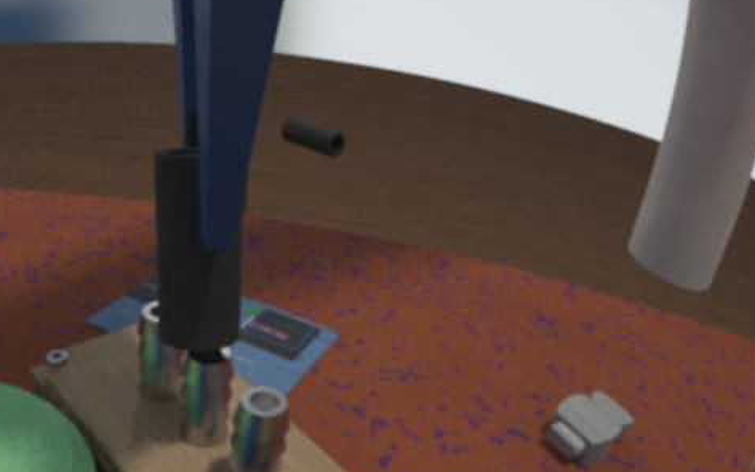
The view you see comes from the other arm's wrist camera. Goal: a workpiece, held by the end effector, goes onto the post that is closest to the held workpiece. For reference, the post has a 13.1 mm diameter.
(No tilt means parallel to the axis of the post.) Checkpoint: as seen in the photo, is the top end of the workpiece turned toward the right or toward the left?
left
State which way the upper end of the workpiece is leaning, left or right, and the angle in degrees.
Left, 2 degrees
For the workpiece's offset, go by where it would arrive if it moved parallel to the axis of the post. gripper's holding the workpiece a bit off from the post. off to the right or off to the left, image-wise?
to the left
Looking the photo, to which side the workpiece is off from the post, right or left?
Left
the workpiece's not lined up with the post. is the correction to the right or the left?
to the right
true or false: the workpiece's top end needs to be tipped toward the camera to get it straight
true
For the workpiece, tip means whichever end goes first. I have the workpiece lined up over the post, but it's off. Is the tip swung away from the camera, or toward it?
Toward the camera.
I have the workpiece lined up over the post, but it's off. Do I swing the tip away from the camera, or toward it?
Away from the camera.
